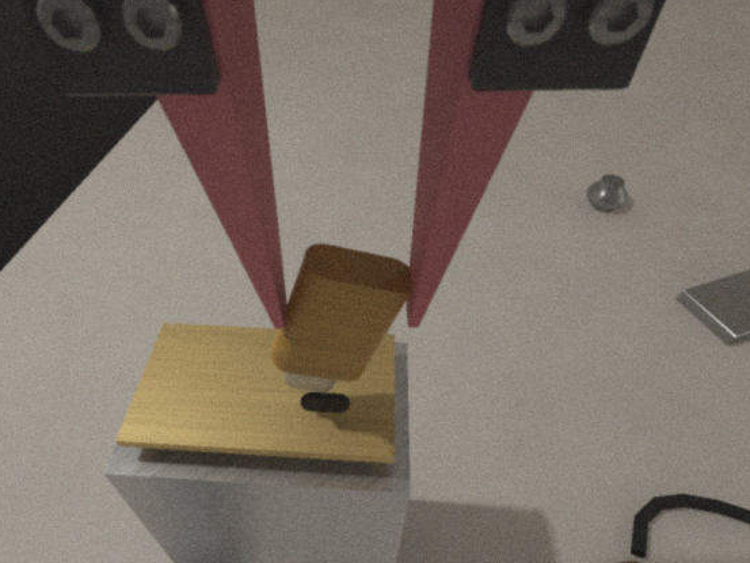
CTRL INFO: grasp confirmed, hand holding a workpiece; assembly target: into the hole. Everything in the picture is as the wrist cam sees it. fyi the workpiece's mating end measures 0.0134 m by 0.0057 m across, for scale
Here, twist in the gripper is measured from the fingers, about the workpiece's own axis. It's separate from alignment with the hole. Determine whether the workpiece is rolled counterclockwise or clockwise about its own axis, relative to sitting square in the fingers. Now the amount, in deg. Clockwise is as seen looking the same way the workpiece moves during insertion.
2 degrees counterclockwise
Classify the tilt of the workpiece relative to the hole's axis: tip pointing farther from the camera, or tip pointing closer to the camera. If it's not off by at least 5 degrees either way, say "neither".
neither
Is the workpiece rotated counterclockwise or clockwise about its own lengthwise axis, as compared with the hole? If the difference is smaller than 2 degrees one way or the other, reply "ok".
Counterclockwise
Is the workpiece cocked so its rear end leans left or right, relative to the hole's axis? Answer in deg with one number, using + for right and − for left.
18
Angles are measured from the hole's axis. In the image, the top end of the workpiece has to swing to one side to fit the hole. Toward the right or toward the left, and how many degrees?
Toward the left, 18°
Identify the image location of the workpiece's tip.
(308,381)
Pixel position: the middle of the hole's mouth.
(325,402)
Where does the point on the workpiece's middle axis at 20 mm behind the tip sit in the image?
(329,335)
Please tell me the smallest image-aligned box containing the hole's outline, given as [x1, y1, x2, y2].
[300, 391, 350, 413]
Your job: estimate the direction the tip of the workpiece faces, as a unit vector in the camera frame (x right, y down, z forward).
[-0.30, 0.66, 0.69]
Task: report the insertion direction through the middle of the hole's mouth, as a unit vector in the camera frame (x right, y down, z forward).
[0.01, 0.69, 0.72]
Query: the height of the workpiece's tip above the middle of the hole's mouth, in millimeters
11.0
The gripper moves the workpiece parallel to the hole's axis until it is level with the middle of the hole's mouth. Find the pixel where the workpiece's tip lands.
(310,404)
